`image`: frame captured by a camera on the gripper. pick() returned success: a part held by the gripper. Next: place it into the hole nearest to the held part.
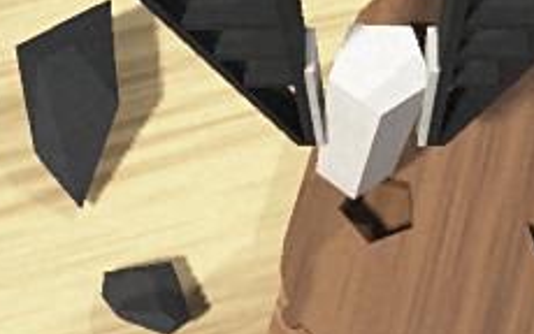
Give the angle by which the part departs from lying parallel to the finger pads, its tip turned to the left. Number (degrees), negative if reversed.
+6
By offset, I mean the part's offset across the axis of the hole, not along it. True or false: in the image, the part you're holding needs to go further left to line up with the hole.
False
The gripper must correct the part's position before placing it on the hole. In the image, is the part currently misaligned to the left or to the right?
To the left
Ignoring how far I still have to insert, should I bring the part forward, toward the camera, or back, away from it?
I should bring it forward.
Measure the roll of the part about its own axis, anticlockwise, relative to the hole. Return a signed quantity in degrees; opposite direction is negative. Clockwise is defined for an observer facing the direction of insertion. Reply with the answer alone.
+15
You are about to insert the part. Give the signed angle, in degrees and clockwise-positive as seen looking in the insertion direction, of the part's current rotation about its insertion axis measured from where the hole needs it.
-15°
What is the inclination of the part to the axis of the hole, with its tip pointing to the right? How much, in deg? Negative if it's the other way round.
-5
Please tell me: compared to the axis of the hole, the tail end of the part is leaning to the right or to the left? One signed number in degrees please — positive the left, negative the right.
-5
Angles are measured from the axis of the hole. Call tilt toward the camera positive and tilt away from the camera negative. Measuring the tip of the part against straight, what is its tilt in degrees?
-2°
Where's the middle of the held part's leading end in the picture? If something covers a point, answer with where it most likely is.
[354, 161]
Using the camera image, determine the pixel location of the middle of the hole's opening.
[379, 205]
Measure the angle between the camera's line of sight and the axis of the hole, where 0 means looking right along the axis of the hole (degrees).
16°
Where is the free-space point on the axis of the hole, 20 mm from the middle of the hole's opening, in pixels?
[380, 176]
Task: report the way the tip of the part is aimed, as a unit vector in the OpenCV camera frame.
[-0.10, 0.35, 0.93]
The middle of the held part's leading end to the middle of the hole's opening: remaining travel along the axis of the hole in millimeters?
10.9 mm
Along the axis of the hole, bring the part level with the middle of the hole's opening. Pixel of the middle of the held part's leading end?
[355, 177]
